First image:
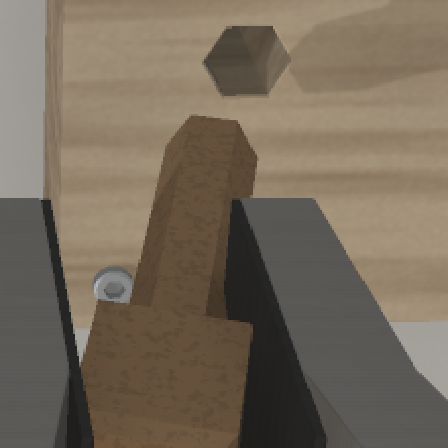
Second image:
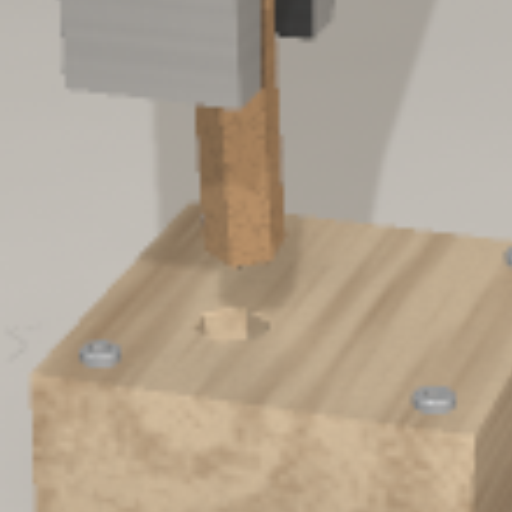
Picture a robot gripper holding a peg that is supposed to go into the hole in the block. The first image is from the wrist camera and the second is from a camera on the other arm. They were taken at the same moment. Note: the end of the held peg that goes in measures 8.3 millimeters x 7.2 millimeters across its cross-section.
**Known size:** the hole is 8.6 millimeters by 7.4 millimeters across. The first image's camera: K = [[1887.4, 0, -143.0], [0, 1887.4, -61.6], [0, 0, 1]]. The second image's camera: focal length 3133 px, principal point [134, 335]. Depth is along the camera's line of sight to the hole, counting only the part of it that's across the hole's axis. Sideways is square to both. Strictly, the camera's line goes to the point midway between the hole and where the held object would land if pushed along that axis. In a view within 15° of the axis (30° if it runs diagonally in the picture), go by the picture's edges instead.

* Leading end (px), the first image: [211, 149]
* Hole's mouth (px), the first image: [248, 62]
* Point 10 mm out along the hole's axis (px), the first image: [268, 111]
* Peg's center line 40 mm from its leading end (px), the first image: [158, 431]
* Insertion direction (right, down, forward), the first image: [0.00, -0.39, 0.92]
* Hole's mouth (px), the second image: [232, 324]
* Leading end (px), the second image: [245, 245]
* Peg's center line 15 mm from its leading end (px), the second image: [237, 124]
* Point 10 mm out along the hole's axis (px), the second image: [232, 235]
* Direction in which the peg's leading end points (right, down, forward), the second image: [0.07, 0.77, 0.63]
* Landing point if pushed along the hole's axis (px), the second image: [245, 348]
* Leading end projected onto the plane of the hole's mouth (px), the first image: [191, 91]
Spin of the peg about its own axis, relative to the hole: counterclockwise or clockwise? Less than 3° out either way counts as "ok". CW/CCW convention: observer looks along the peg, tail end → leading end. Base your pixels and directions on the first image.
ok
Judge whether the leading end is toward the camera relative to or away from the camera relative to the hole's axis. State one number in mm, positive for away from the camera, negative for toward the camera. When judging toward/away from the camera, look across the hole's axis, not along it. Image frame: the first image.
+1.0
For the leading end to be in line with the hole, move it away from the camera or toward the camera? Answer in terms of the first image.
Toward
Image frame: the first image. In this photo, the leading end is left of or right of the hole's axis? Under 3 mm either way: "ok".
Left
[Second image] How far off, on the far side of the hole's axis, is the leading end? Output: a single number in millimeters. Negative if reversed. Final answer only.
-6.0
